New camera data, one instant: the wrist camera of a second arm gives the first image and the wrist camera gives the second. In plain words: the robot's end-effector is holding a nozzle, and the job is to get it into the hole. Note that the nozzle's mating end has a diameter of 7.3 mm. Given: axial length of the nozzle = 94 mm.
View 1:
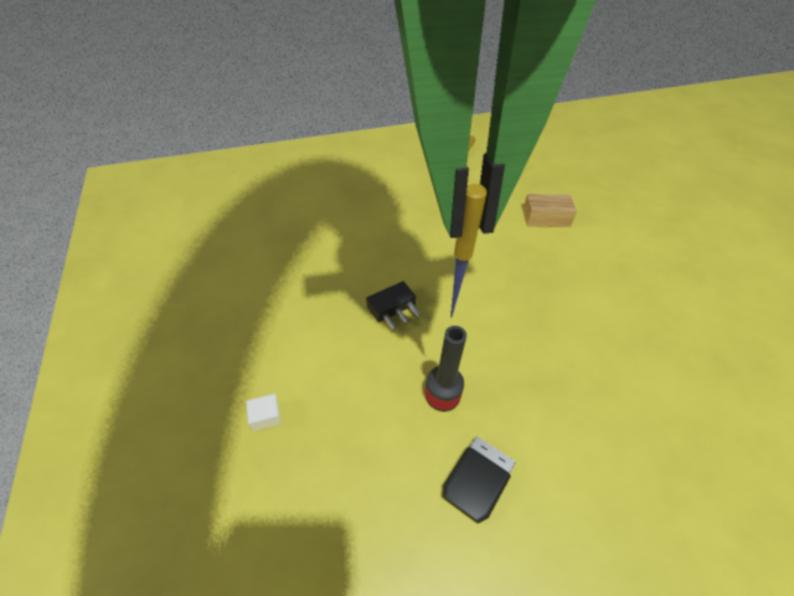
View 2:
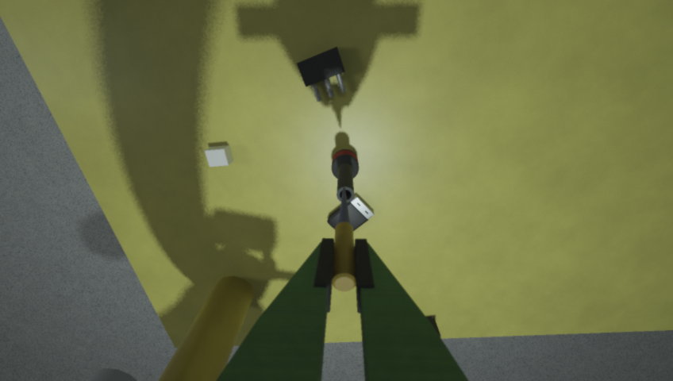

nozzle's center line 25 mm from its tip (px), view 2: (344, 204)
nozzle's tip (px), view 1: (451, 317)
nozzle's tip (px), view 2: (344, 188)
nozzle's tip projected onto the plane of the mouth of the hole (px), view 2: (344, 184)
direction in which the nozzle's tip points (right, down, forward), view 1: [-0.02, 0.63, 0.78]
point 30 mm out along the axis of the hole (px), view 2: (345, 214)
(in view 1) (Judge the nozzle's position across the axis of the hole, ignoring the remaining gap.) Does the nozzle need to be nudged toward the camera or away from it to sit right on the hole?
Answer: Toward it
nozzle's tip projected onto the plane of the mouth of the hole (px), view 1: (450, 323)
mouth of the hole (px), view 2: (345, 195)
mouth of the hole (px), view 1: (455, 334)
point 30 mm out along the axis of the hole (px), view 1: (462, 303)
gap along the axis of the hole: 6.2 mm
